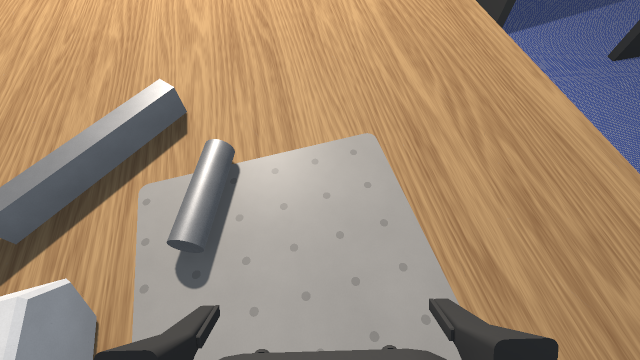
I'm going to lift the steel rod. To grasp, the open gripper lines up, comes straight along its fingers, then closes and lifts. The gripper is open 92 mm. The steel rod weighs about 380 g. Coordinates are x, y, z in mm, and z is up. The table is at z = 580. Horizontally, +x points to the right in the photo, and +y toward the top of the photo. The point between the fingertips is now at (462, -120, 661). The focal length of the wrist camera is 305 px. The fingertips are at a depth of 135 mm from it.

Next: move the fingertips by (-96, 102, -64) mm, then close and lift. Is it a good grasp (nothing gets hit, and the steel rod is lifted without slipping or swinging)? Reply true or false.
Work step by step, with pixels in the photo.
Open fingertips: (146, 187) and (261, 184)
Their height above the table: 17 mm
Way in: clear.
The fingers overlap it by 14 mm from their tips.
Width at the pads: 25 mm
Once gripped, the pads press on it about 15° from head-on.
Weight: about 380 g
Center of mass: (204, 192)
The pads can hold that.
Answer: true

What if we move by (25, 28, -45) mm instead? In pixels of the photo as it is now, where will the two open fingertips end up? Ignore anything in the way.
(290, 272) and (440, 268)

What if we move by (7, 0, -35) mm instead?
(252, 321) and (422, 316)

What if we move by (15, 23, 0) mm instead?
(258, 258) and (450, 252)

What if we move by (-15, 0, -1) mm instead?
(187, 310) and (393, 304)

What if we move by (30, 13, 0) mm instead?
(290, 279) and (489, 273)
